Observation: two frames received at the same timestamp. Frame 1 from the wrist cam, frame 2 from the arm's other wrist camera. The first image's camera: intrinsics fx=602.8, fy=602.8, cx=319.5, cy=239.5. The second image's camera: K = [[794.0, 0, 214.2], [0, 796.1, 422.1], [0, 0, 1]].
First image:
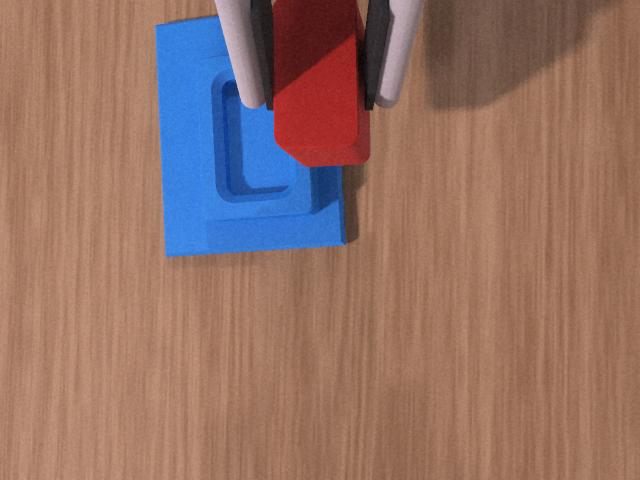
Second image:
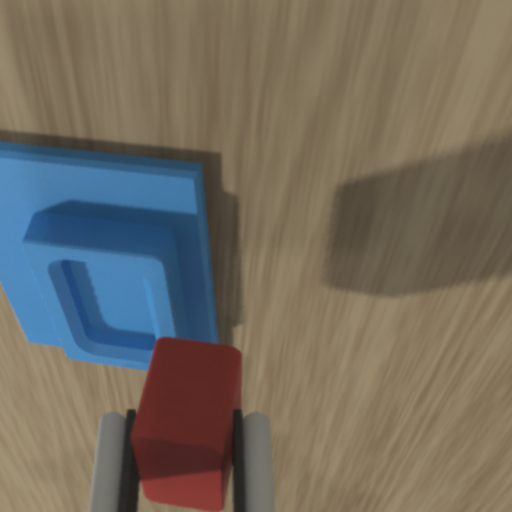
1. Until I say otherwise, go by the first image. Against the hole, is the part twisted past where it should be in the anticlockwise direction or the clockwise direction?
clockwise

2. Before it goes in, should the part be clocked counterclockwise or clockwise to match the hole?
counterclockwise

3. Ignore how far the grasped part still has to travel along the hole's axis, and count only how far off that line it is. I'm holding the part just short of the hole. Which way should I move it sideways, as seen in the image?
Left.

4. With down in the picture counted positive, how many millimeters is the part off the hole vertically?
-3 mm
